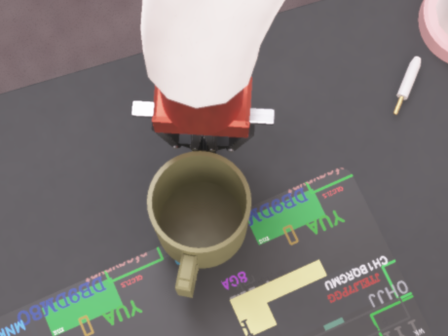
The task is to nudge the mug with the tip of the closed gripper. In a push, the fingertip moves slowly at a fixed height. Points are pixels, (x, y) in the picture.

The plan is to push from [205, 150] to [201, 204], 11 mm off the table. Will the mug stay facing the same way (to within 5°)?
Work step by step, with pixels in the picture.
In the picture, it goes mostly down.
The center of mass is at [199, 221]. Projected to the push's height, it's at [199, 227].
The push's line passes through the center of mass.
Pushing down, through the center of mass, slides it with almost no turn.
Answer: Yes
